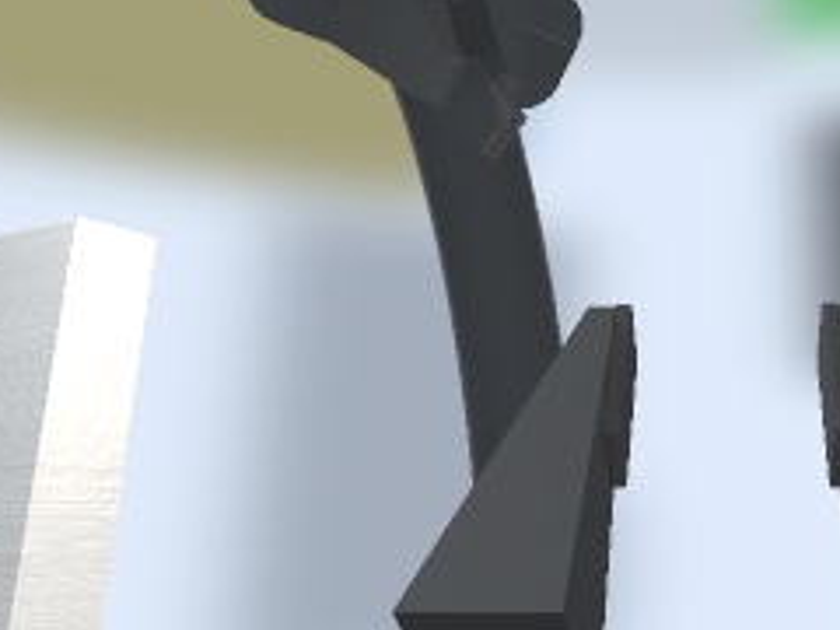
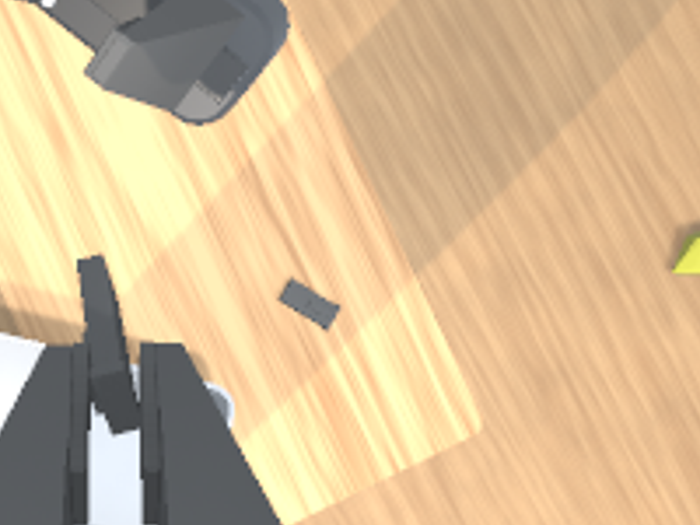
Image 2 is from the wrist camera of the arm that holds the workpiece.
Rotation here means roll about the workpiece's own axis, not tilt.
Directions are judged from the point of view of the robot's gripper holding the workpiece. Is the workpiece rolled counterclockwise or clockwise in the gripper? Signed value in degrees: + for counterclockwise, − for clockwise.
+13

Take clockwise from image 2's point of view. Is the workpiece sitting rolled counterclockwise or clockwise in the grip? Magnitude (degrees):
13° counterclockwise

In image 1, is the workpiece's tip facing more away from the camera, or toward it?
toward

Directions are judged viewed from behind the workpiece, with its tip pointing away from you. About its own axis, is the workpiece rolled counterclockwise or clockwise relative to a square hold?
counterclockwise

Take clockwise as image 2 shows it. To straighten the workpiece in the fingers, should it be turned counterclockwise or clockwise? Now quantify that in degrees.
13° clockwise
